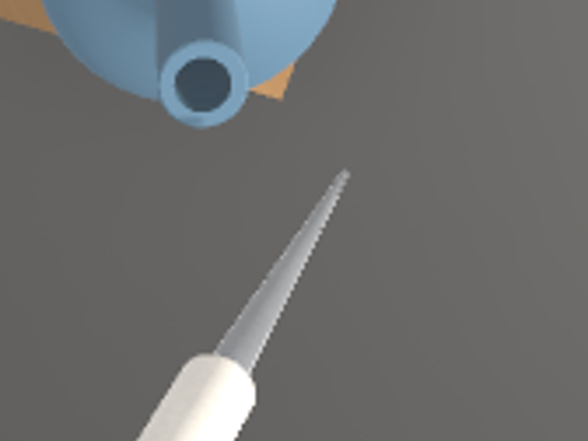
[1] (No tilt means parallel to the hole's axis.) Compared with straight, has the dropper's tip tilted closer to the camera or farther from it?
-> Closer to the camera.

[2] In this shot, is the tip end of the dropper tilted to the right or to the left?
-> It's tilted to the right.

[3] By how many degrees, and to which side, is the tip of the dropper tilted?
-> 23° to the right

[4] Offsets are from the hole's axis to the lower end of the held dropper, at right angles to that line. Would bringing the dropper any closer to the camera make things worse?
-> No

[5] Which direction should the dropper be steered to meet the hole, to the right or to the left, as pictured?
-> It should be steered to the left.

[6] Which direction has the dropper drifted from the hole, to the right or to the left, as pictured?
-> It has drifted to the right.

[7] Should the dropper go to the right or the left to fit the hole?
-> It should go to the left.
